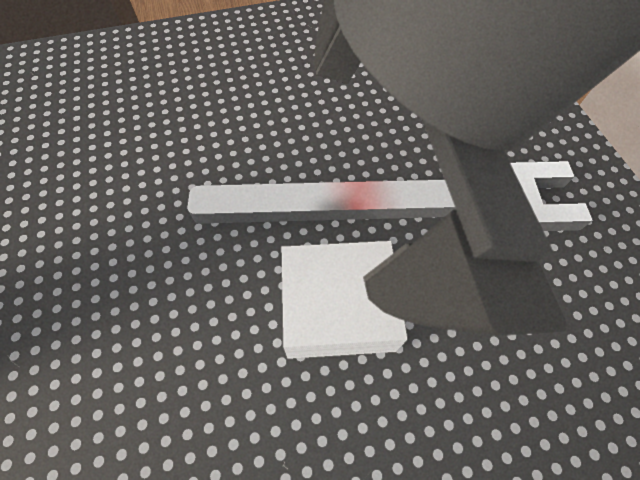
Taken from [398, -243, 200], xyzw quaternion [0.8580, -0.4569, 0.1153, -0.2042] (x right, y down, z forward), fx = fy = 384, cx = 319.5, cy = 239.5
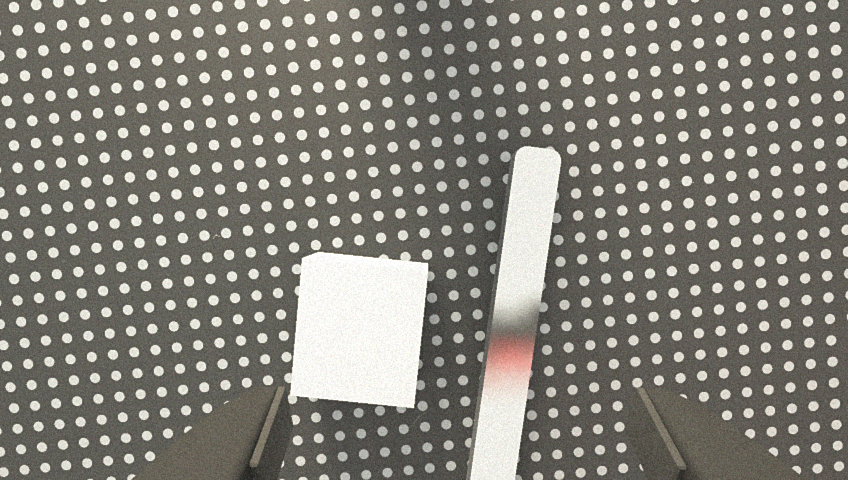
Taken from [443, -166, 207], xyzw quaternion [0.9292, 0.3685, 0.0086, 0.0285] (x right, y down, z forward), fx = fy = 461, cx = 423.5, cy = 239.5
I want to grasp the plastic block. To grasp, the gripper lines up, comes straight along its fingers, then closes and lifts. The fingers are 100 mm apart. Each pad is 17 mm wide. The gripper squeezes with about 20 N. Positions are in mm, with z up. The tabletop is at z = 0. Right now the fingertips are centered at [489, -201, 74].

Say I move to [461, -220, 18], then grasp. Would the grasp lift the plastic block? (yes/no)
yes

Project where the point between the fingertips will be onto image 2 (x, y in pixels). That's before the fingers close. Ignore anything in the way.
[367, 338]

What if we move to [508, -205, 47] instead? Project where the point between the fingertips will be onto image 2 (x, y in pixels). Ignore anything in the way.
[482, 419]
